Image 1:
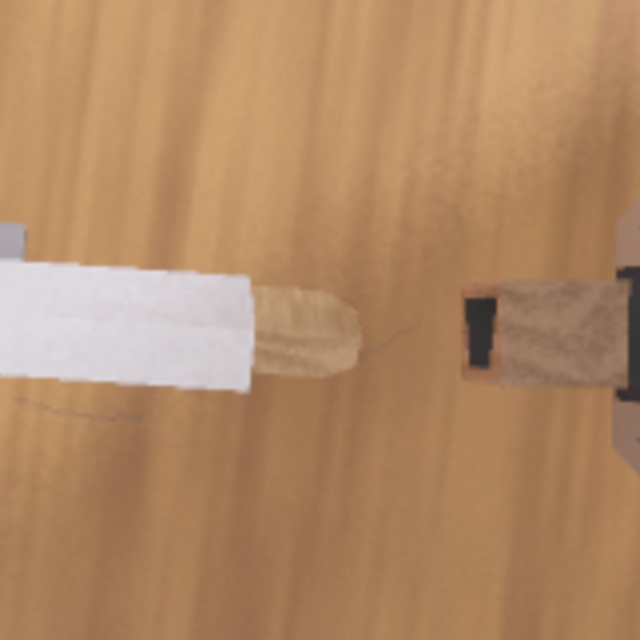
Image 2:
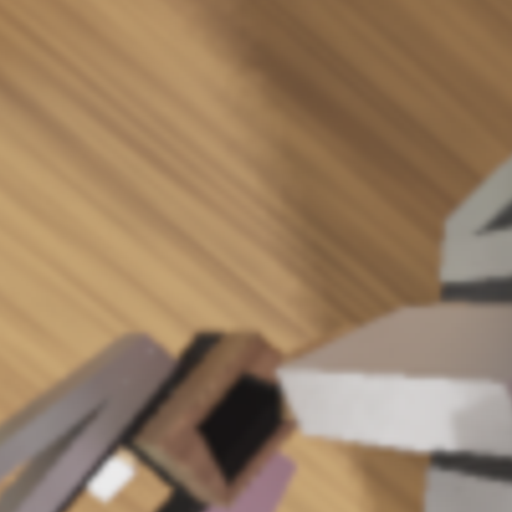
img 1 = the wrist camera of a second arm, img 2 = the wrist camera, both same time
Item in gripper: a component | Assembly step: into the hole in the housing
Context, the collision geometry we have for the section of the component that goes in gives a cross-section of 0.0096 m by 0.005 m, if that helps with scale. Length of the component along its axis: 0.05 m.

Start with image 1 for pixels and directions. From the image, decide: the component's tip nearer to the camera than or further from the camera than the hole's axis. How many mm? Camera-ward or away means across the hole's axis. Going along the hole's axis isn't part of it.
Further, 5.9 mm

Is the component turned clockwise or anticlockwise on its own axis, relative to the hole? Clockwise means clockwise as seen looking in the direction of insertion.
Clockwise

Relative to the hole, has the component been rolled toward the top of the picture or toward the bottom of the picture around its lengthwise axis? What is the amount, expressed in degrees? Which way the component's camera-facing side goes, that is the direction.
Down, 24 degrees

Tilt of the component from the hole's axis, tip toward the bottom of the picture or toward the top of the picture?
Down

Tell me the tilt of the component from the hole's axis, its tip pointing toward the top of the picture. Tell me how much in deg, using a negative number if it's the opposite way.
-3

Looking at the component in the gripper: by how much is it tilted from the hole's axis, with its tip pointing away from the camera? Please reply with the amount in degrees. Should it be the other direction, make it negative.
-2

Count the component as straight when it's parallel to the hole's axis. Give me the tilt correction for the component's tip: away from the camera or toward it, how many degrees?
Away from the camera, 2°

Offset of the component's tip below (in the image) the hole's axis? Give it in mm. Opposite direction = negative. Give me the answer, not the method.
0.7

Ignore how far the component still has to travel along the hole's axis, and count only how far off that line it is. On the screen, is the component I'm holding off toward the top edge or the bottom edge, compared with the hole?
bottom

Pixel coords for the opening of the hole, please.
[479, 333]

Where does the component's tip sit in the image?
[355, 339]

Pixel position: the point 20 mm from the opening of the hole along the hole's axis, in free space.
[248, 331]

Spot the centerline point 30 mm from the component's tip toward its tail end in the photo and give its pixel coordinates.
[19, 317]

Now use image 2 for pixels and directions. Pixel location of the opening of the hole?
[243, 420]

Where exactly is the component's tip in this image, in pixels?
[312, 367]

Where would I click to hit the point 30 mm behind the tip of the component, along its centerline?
[463, 375]

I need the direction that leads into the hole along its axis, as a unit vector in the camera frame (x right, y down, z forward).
[-0.08, -0.08, 0.99]

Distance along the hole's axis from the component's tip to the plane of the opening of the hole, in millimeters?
9.7 mm

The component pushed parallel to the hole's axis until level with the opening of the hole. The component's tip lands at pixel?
[280, 366]

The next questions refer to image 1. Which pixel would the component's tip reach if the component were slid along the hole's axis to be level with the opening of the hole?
[462, 340]
